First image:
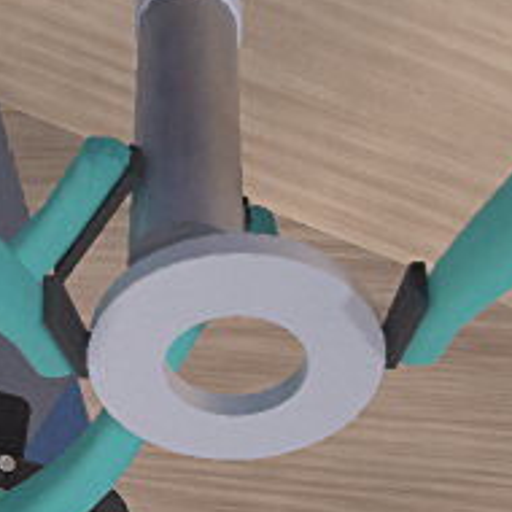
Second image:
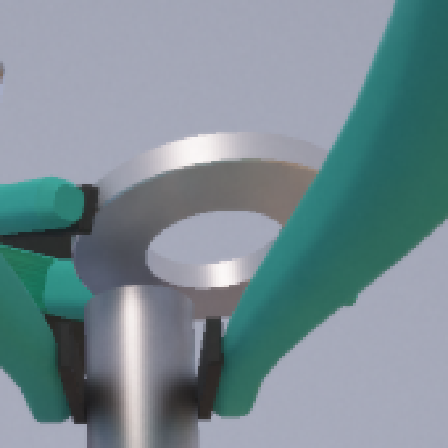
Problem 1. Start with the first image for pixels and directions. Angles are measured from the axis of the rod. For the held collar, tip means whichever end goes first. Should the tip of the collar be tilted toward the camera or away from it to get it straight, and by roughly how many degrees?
Toward the camera, 5°

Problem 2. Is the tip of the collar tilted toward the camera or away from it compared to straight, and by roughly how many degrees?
Away from the camera, 5°

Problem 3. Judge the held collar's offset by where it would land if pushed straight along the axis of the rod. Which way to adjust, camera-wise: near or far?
Near.

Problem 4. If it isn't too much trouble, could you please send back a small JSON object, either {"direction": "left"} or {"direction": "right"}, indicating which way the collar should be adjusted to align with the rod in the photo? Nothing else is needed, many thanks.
{"direction": "left"}
